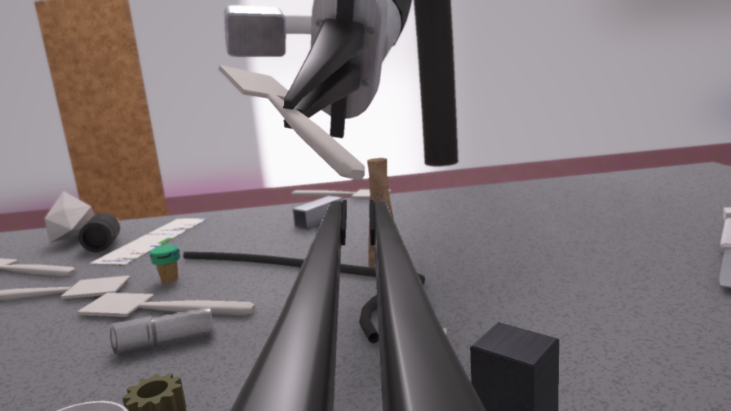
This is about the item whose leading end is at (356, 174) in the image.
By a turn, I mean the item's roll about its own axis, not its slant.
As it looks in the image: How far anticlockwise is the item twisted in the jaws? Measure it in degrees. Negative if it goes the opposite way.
-16
